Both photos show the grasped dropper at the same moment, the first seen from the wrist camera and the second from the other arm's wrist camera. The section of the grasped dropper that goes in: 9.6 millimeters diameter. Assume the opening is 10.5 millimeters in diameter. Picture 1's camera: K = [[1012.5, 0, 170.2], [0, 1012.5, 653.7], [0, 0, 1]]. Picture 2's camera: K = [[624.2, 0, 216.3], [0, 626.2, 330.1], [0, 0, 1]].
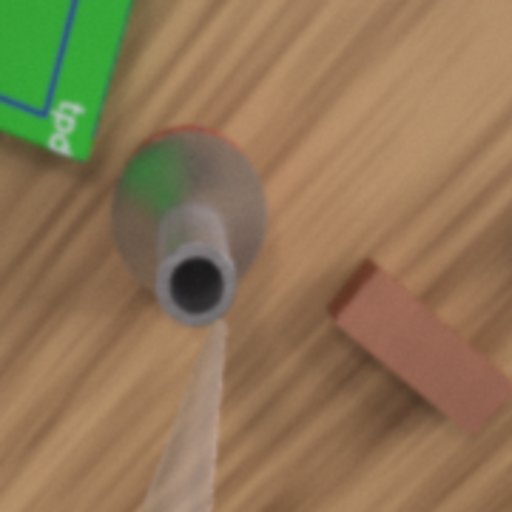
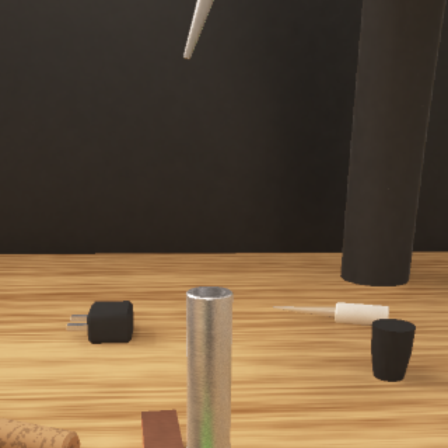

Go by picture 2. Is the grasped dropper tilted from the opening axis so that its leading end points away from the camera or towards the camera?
towards

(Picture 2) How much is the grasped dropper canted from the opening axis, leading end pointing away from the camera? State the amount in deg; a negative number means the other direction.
-7

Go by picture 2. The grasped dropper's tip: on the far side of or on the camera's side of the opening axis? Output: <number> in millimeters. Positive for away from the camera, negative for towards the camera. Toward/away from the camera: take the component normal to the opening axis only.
-5

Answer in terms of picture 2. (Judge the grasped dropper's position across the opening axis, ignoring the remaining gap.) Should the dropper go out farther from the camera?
Yes

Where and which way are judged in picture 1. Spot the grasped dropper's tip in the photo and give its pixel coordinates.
(218, 325)

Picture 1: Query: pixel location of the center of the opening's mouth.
(196, 285)

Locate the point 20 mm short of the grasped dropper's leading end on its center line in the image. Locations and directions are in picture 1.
(197, 422)

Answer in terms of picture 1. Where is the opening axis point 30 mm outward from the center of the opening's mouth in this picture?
(200, 322)

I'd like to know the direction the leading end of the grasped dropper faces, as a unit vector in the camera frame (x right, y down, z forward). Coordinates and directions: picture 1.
[0.15, -0.75, 0.64]

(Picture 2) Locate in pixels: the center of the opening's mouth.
(209, 291)

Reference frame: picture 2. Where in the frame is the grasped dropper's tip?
(186, 58)

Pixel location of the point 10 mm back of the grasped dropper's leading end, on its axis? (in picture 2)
(198, 22)

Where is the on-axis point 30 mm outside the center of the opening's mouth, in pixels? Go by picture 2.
(209, 198)

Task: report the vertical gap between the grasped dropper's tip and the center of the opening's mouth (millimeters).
70

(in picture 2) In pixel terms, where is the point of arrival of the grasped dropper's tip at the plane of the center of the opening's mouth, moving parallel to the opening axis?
(188, 296)

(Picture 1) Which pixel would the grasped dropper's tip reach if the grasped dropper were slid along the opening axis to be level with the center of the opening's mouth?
(203, 237)

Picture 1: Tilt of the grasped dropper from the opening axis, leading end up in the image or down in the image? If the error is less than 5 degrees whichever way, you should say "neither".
up
